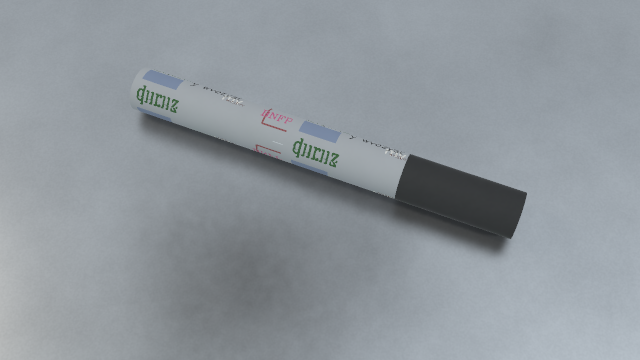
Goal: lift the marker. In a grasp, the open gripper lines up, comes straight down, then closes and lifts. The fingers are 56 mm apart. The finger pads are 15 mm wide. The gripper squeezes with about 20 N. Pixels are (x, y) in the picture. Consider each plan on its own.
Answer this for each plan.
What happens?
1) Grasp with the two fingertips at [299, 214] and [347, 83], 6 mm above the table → It's held firmly, and lifts cleanly.
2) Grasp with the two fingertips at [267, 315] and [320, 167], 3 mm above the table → A finger hits the marker on the way in.
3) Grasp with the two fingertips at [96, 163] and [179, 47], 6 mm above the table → It's held firmly, and lifts cleanly.
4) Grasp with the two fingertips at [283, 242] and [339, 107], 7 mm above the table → It's held firmly, and lifts cleanly.
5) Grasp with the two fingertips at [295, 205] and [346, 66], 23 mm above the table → The fingers miss it, and close on air.
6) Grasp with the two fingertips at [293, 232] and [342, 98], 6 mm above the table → It's held firmly, and lifts cleanly.
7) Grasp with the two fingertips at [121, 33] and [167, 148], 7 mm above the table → It slips out as the fingers close.
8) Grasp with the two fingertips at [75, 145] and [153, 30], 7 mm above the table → The fingers miss it, and close on air.
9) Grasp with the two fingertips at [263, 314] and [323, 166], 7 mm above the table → A finger hits the marker on the way in.
